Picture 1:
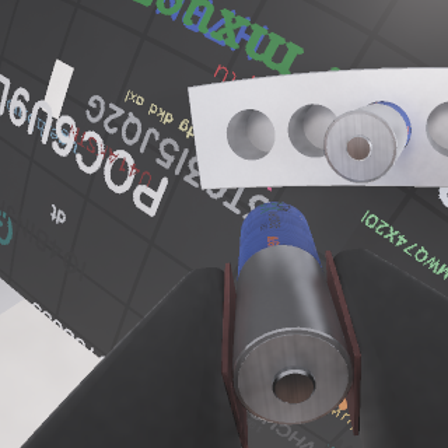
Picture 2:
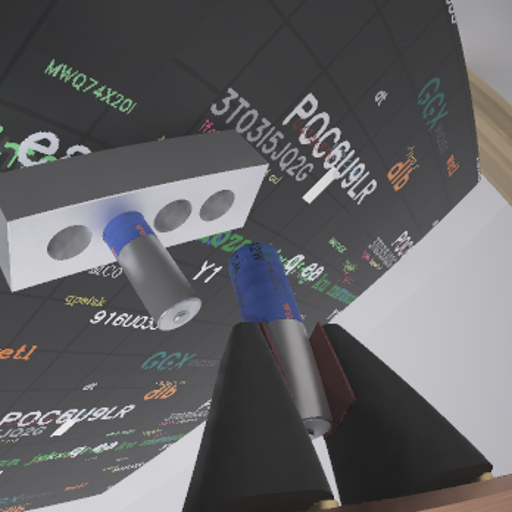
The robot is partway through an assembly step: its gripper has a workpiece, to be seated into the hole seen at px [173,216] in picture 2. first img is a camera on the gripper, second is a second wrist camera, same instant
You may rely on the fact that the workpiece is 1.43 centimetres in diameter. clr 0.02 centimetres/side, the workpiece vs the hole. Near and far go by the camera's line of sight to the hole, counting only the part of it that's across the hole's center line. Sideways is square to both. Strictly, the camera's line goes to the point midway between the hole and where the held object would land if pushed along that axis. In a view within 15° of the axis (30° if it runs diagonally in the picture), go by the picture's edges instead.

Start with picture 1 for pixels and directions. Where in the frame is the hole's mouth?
[314, 130]

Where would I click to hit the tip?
[275, 234]

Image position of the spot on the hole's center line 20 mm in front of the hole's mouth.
[291, 140]

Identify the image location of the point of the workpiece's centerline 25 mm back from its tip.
[281, 286]

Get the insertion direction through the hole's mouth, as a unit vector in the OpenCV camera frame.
[0.31, -0.44, 0.84]

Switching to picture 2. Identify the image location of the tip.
[252, 259]

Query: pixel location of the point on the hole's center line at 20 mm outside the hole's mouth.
[205, 259]

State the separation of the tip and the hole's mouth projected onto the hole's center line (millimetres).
36

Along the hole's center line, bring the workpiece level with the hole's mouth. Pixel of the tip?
[184, 175]

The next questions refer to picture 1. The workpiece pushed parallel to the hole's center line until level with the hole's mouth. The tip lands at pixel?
[318, 193]

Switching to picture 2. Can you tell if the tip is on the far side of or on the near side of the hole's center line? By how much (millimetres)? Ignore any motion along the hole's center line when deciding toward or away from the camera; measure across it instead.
13 mm to the near side

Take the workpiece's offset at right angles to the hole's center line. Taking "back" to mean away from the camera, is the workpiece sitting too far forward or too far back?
too far forward

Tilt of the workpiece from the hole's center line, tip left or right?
Right

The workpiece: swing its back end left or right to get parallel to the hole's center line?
Right

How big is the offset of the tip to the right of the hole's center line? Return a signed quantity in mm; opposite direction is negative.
11

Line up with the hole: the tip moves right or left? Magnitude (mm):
11 mm left

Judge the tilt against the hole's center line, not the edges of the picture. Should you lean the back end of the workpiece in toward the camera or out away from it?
away

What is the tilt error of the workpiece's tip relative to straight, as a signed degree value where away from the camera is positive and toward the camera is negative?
+16°

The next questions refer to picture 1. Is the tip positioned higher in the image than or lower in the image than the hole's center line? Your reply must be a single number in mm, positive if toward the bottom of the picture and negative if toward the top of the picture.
17

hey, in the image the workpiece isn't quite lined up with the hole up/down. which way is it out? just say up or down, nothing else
down
